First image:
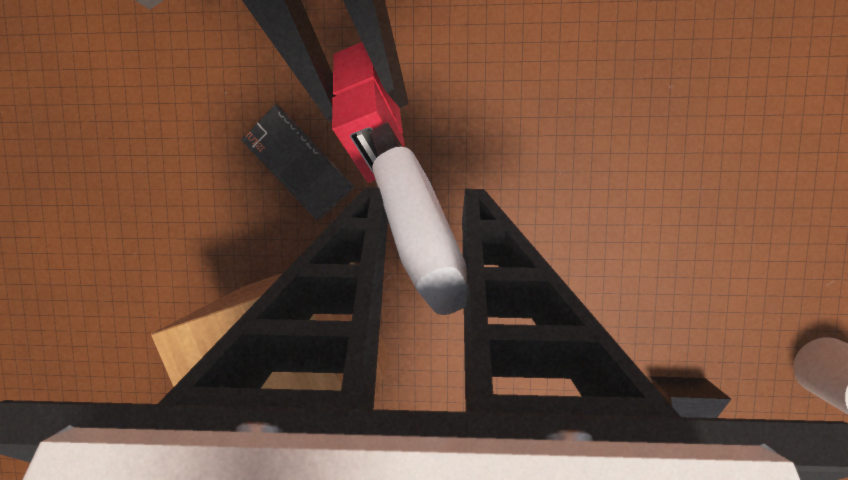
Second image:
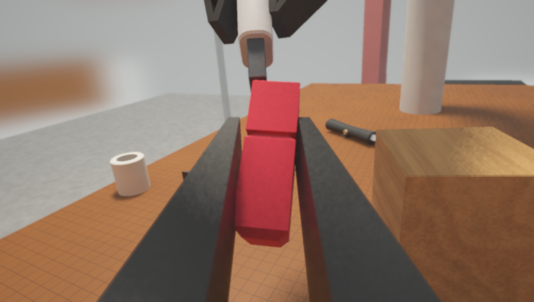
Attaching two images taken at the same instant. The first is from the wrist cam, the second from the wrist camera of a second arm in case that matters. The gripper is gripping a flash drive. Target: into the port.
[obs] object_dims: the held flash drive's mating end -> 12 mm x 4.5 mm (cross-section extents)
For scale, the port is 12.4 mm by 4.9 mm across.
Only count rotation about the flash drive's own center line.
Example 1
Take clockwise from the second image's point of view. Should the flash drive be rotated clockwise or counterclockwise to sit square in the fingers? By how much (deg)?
Counterclockwise, 24°
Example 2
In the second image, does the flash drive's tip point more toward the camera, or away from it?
Toward
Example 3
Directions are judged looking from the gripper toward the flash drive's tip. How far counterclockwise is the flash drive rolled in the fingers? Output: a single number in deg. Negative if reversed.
24
